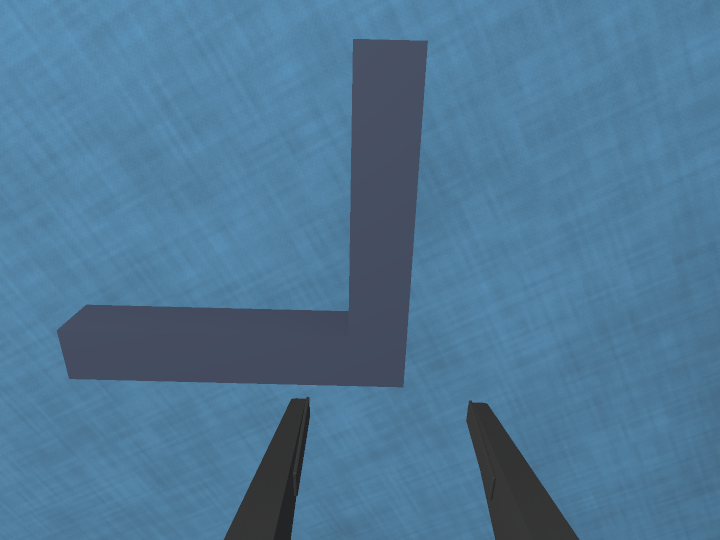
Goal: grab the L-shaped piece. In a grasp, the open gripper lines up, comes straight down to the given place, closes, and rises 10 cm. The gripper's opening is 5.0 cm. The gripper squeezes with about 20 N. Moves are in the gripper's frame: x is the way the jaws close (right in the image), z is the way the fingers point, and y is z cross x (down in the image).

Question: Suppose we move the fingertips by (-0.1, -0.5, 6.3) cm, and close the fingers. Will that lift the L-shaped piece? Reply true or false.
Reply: false
